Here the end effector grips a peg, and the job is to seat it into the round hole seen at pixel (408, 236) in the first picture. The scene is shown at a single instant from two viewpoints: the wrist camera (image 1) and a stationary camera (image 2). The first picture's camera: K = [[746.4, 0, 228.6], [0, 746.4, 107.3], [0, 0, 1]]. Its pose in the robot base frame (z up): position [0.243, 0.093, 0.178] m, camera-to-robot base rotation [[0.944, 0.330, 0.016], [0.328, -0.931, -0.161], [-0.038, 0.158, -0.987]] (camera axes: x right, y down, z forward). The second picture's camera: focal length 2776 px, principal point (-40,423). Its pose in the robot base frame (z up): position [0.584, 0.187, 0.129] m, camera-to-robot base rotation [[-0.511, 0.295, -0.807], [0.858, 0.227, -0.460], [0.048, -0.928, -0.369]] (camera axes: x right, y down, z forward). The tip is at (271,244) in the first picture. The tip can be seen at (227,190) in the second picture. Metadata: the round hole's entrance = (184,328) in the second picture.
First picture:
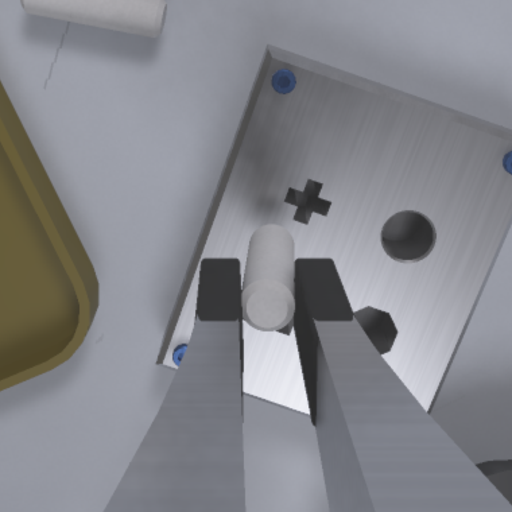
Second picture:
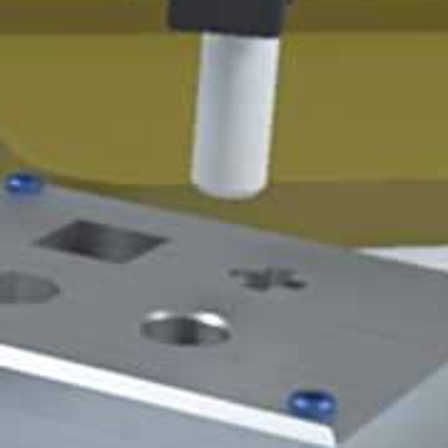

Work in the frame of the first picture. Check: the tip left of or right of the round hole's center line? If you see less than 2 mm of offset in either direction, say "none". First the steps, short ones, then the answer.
Tip at (271,244), round hole at (408,236)
Gap along the axis ≈ 8.7 mm
Pushed straight in, it lands at (271,230)
Its miss has a component of 128.3 px left
Scale that way ≈ 4.46 px/mm
Offset = 128.3 / 4.46 = 28.8 mm
=> Left

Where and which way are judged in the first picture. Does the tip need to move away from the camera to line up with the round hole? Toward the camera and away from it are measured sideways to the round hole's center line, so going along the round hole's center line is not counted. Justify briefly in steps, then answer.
The first picture: tip at (271,244), round hole at (408,236)
The second picture: tip at (227,190), round hole at (184,328)
Let g be the gap along the axis, d the offset away from the first picture's camera, and s the offset to the right in the first picture
s ≈ -28.8 mm
In the first picture it looks -12.6 mm out along the axis: 0.37 g + 0.91 d + 0.21 s = -12.6
In the second picture it looks 18.4 mm out along the axis: 0.94 g - 0.08 d - 0.32 s = 18.4
Solving: g = 8.9 mm, d = -10.8 mm
=> Yes
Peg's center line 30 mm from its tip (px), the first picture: (267,302)
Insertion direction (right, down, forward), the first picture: [0.04, -0.16, 0.99]
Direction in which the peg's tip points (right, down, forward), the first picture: [0.08, -0.16, 0.98]
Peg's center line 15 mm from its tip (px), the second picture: (237,78)
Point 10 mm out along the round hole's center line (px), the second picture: (191,250)
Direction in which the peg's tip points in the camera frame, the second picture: [-0.05, 0.94, 0.33]
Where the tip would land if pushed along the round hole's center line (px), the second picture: (221,254)

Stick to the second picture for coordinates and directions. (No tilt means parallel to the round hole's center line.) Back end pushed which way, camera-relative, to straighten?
Toward the camera.
